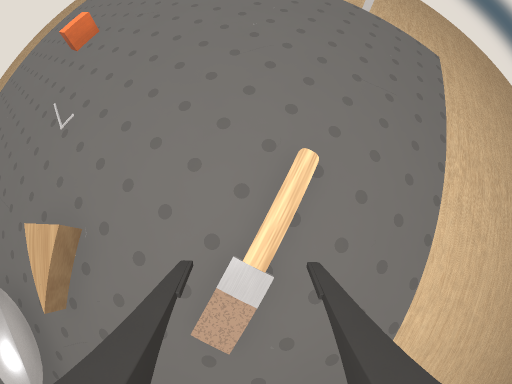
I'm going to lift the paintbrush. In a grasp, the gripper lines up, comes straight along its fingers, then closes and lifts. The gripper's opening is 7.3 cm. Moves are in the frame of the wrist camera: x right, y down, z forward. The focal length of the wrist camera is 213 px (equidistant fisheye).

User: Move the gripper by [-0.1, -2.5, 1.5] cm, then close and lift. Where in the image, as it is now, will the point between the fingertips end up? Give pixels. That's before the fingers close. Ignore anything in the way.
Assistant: [249, 223]

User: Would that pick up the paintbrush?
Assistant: No
